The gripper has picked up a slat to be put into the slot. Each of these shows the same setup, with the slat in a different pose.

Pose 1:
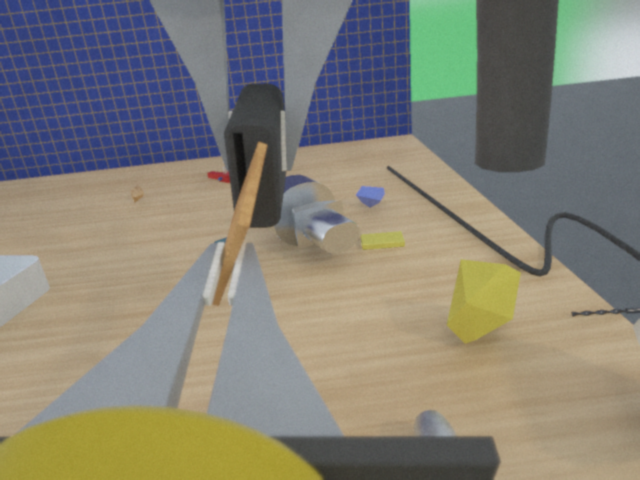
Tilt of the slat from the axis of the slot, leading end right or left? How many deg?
0°
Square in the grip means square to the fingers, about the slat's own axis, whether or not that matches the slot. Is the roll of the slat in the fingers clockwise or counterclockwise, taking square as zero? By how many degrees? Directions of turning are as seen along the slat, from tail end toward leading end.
clockwise, 22°
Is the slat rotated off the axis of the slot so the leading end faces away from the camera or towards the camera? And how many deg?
0°
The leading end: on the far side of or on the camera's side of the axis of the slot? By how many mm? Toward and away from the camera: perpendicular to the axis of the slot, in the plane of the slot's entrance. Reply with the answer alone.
far side, 0.4 mm
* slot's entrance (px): (241, 172)
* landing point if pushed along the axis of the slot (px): (250, 175)

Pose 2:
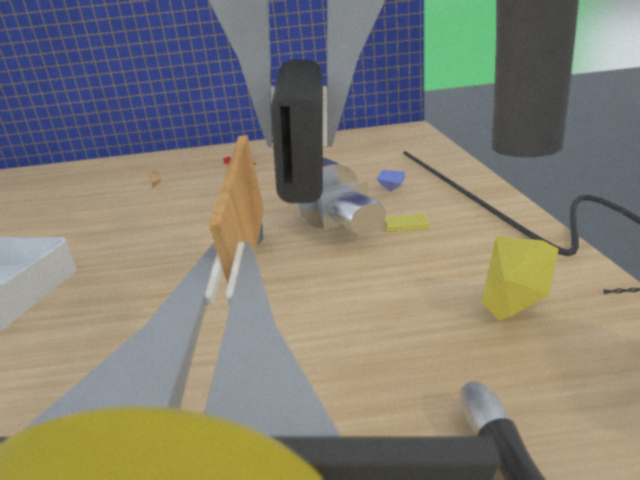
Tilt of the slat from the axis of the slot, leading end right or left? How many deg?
right, 1°
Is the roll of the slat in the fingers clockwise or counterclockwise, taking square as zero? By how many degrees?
counterclockwise, 6°
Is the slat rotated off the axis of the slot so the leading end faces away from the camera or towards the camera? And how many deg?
towards, 2°
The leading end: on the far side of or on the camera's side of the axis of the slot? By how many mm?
far side, 10.3 mm
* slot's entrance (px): (286, 146)
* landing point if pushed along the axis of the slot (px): (255, 162)

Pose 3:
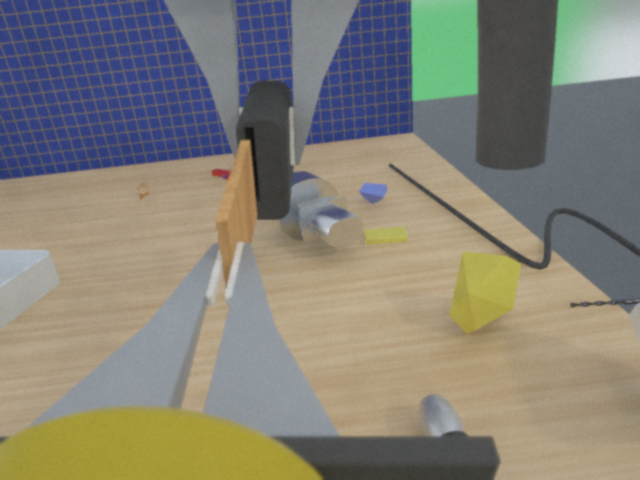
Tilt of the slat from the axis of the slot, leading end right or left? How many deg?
0°
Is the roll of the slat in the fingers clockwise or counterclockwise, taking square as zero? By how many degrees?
0°
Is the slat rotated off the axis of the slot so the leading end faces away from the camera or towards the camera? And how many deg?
0°
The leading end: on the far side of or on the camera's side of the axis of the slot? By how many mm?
far side, 0.2 mm
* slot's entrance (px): (252, 166)
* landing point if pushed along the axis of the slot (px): (252, 166)

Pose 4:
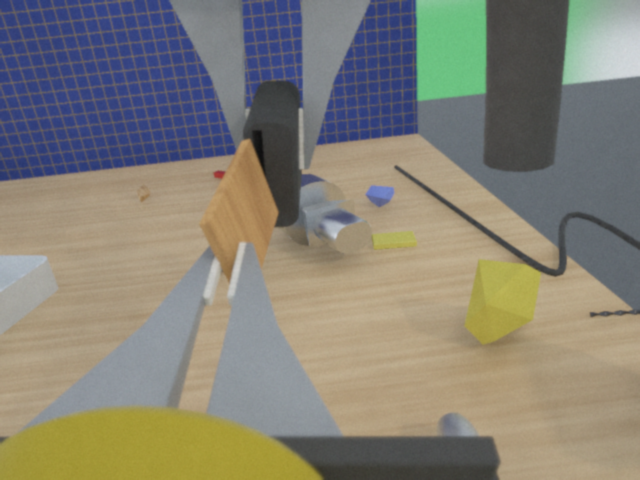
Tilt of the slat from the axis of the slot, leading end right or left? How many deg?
right, 5°
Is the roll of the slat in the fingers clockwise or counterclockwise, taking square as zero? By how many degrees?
counterclockwise, 15°
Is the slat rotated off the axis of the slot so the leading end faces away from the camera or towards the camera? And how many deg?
towards, 2°
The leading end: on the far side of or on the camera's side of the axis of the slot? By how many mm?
far side, 2.8 mm
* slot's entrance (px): (260, 170)
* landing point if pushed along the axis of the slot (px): (261, 177)

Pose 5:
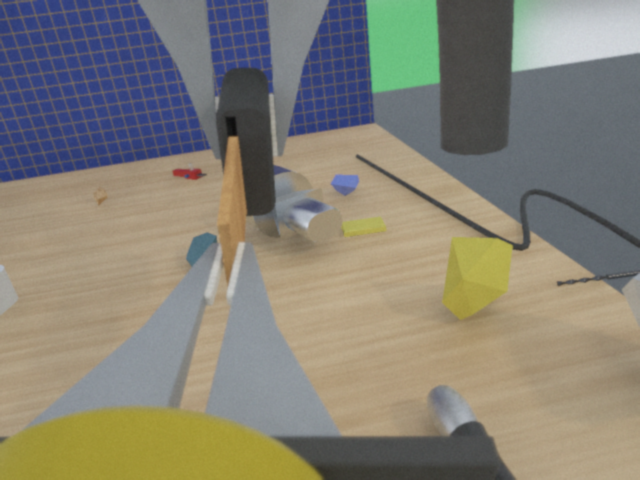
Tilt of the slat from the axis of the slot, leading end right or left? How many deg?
right, 1°
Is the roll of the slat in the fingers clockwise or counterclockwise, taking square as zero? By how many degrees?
0°
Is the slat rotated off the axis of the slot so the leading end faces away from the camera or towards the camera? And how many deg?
towards, 2°
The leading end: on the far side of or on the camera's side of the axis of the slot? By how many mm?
far side, 7.2 mm
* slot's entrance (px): (235, 158)
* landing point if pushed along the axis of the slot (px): (238, 174)

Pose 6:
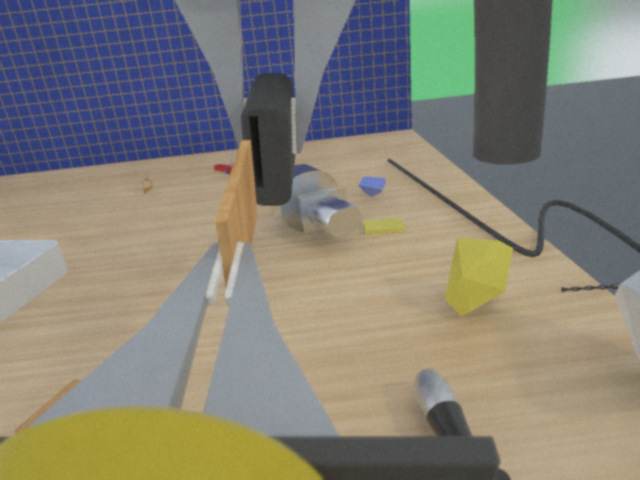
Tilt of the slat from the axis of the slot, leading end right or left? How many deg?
0°
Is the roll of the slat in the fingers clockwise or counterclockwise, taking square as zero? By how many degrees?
0°
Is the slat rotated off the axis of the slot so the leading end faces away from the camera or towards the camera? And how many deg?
0°
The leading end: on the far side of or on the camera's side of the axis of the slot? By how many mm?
0.0 mm
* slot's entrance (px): (256, 153)
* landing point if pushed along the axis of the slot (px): (256, 153)

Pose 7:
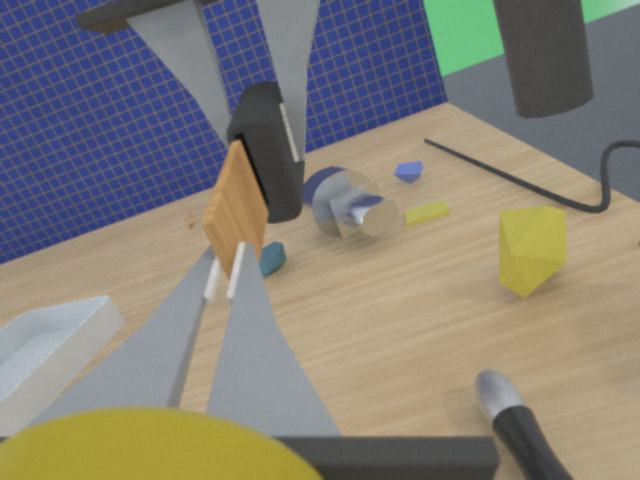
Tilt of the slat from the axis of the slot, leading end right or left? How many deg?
0°
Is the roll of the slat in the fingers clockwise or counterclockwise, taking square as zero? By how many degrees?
counterclockwise, 15°
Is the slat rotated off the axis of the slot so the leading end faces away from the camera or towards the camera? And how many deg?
0°
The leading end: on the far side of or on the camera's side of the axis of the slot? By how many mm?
0.0 mm
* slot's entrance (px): (252, 171)
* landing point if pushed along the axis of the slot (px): (252, 171)
